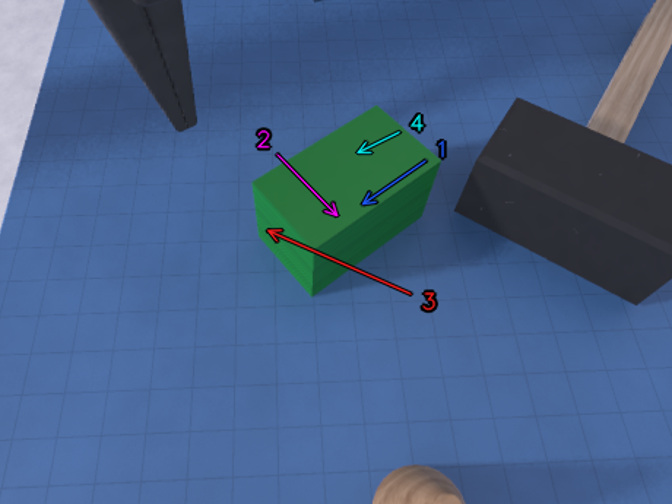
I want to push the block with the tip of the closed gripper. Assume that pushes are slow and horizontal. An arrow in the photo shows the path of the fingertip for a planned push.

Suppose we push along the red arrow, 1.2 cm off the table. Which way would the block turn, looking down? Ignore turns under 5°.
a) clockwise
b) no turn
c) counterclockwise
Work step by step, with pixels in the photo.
The push goes from (410, 293) to (268, 230).
In the photo, it goes mostly left.
The center of mass is at (344, 200). Projected to the push's height, it's at (342, 215).
The push's line passes below the center of mass.
Pushing left, below the center of mass, turns it clockwise.
Answer: a
